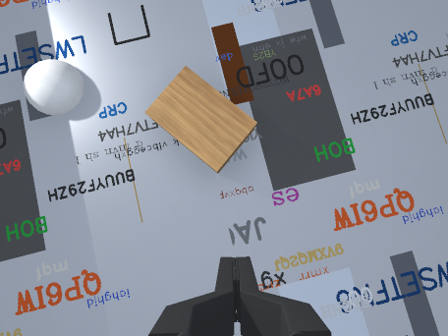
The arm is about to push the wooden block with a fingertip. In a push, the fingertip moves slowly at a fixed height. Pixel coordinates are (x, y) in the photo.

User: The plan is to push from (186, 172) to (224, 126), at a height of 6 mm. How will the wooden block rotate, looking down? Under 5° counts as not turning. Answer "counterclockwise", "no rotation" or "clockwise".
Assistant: counterclockwise
